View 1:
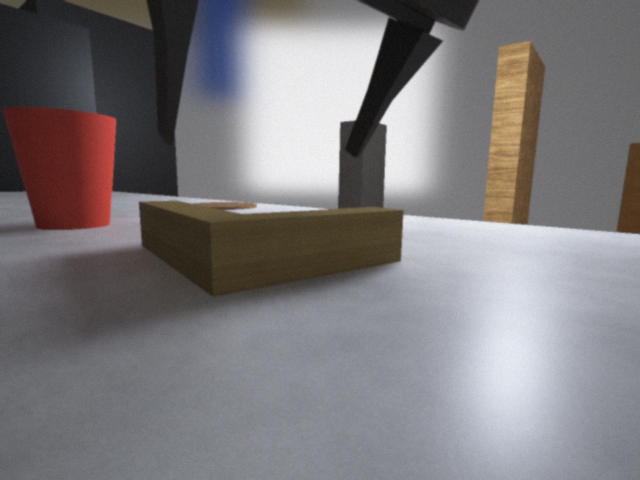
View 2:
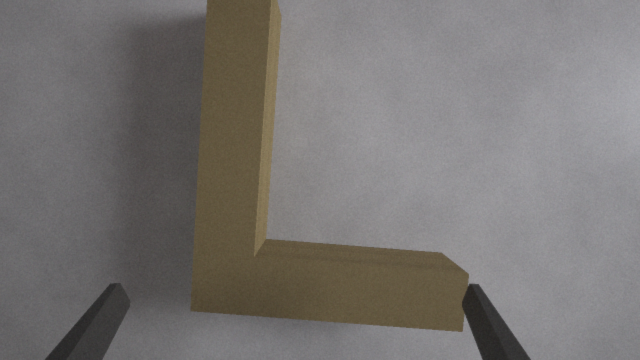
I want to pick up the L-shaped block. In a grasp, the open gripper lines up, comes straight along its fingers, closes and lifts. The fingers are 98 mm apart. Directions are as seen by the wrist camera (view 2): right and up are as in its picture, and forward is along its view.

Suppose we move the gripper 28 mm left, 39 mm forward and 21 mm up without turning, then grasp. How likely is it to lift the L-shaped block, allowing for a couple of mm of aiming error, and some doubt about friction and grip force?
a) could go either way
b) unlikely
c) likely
c

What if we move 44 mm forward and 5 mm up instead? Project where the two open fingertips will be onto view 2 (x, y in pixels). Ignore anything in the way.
(187, 245) and (419, 245)

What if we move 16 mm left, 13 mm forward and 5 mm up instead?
(99, 262) and (397, 263)

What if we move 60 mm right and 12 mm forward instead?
(331, 279) and (632, 279)

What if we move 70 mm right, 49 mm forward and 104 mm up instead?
(351, 17) and (573, 17)

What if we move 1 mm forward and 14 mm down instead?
(126, 340) and (464, 340)

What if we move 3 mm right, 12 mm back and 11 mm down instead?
(109, 352) and (499, 353)
